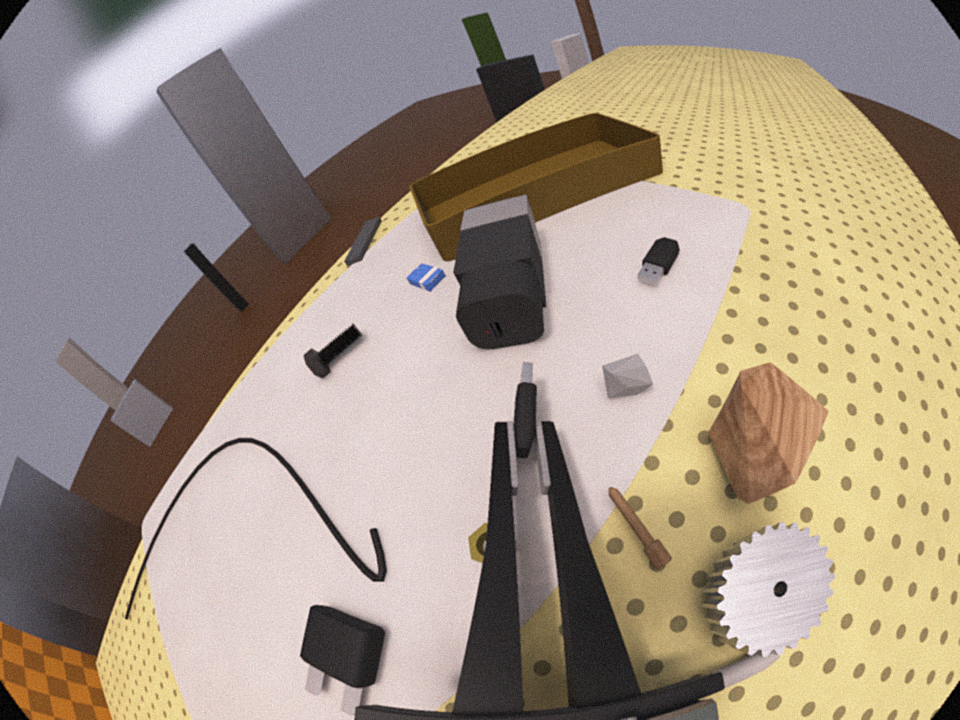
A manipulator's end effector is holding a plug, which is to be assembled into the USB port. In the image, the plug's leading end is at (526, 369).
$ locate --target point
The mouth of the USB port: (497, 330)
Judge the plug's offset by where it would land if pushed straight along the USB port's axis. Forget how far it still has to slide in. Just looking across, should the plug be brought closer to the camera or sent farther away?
farther away
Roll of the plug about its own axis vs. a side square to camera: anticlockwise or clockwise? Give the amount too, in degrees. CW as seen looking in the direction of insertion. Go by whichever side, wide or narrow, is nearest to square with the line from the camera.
5° clockwise
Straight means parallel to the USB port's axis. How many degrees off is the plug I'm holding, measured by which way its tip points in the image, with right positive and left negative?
3°
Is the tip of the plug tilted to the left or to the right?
The tip is tilted to the right.
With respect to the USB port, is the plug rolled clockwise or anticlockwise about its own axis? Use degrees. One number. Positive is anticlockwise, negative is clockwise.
-20
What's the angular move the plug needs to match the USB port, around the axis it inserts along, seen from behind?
20 degrees counterclockwise
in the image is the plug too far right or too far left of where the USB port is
too far right
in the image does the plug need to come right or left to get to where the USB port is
left
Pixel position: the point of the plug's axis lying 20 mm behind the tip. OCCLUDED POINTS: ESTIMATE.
(524, 408)
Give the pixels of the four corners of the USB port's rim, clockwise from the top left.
(488, 323), (498, 321), (505, 337), (496, 338)
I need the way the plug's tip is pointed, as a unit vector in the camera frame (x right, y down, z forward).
[0.11, -0.79, 0.60]
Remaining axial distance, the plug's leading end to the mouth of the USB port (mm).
27.5 mm
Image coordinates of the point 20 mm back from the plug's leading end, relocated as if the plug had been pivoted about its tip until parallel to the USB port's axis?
(526, 409)
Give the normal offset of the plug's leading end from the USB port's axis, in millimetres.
15.0
